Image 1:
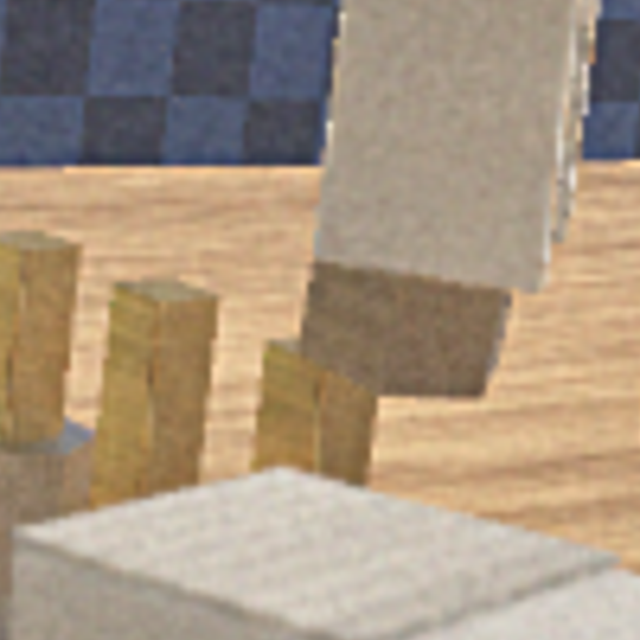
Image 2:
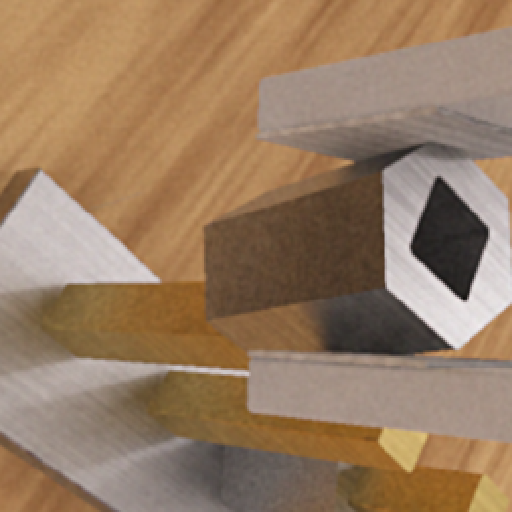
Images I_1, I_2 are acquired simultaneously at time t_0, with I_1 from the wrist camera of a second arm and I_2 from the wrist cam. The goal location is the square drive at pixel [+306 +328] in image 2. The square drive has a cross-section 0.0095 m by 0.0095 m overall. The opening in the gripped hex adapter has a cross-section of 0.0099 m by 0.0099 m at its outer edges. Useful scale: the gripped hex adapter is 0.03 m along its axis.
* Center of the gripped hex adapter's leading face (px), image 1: (398, 359)
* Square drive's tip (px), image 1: (324, 347)
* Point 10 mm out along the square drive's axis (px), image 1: (335, 257)
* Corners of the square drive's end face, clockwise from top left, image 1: (262, 340), (323, 332), (386, 355), (324, 363)
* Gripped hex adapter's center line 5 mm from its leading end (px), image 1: (407, 314)
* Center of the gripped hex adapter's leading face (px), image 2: (267, 280)
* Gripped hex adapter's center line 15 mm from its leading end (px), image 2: (351, 262)
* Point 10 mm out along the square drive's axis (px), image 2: (364, 330)
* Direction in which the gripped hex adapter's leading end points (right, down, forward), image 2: [-0.68, 0.09, 0.73]
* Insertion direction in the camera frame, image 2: [-0.73, -0.04, 0.68]
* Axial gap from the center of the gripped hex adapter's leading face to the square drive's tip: 2 mm
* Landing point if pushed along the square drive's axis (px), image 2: (258, 281)
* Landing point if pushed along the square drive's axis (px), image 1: (397, 374)

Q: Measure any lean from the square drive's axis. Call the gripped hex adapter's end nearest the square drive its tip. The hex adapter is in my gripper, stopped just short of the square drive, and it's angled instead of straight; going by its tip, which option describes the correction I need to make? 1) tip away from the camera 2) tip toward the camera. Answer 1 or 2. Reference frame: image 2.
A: 2

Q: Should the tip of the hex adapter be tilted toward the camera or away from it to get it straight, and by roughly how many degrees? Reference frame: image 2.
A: Toward the camera, 4°

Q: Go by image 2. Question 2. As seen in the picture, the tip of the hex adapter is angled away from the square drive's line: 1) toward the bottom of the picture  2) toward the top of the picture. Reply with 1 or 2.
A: 1

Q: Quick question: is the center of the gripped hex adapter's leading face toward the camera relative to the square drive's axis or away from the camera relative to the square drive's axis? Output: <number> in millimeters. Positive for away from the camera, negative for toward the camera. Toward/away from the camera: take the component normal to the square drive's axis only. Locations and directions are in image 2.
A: -9

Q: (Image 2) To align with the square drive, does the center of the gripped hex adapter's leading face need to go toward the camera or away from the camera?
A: Away

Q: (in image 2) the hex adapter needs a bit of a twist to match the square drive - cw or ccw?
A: cw

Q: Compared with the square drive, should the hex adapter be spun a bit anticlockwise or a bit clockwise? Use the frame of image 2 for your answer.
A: clockwise
